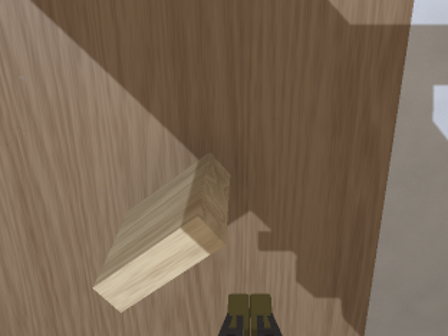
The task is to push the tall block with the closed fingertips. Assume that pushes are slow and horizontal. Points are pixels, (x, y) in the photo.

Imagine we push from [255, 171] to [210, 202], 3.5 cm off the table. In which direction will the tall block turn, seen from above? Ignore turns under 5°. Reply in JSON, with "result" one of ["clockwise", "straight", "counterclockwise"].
{"result": "straight"}
